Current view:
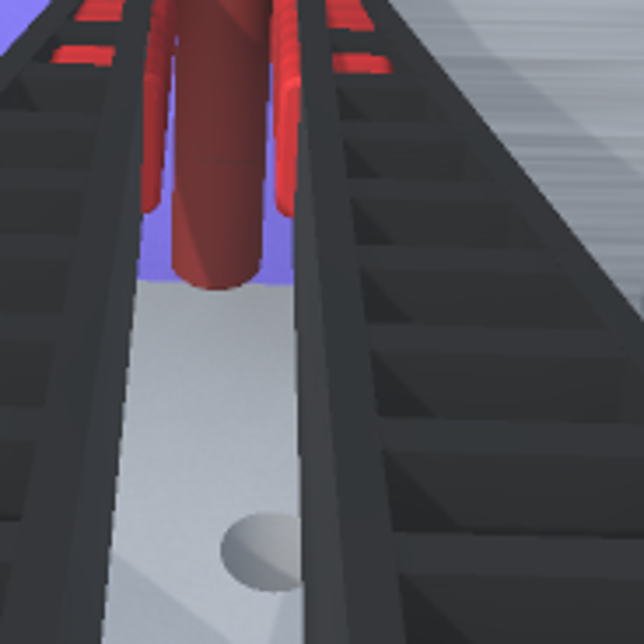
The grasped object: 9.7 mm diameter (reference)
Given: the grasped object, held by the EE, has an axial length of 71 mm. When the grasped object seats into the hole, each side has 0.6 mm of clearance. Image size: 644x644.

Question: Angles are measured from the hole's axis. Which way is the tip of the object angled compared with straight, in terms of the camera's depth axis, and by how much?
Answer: Toward the camera, 2°
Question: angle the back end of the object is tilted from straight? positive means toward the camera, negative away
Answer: -2°
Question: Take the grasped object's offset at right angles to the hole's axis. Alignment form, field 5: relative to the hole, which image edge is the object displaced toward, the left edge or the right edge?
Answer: Left edge
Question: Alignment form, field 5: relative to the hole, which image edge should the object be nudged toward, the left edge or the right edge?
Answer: Right edge
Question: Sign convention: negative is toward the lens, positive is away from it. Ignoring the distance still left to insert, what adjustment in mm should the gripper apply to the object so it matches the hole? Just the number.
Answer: -12.5
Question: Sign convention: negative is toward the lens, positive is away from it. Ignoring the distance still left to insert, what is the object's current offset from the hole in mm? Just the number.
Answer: 12.5
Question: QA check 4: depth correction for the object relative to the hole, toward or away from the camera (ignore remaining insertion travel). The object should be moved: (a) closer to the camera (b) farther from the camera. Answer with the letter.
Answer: a
